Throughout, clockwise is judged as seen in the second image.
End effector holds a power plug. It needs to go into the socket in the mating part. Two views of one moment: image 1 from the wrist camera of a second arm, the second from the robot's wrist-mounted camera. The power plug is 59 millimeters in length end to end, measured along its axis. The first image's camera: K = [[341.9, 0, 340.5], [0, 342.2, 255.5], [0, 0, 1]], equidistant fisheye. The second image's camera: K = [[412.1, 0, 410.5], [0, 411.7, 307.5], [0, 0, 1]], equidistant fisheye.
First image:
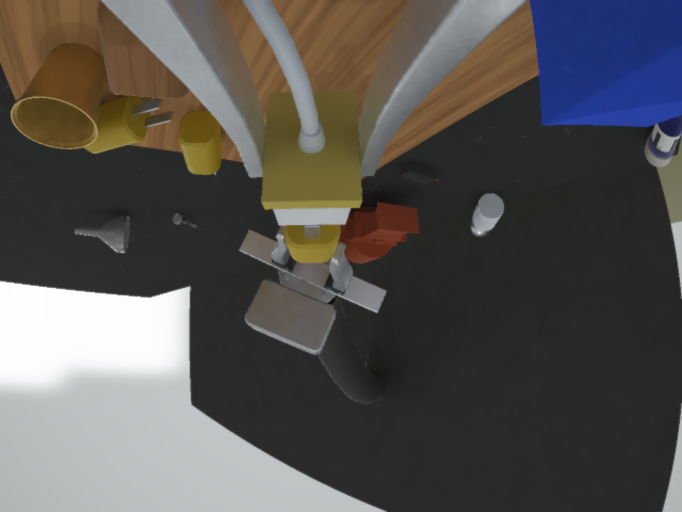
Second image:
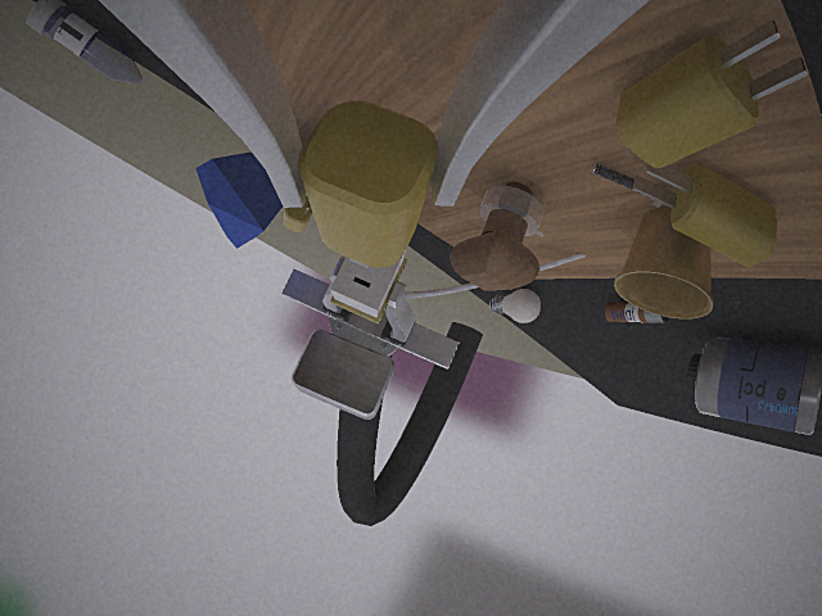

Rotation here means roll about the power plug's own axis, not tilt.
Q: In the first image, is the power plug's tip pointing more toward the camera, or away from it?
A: toward

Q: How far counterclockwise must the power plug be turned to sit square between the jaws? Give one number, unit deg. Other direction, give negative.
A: +26
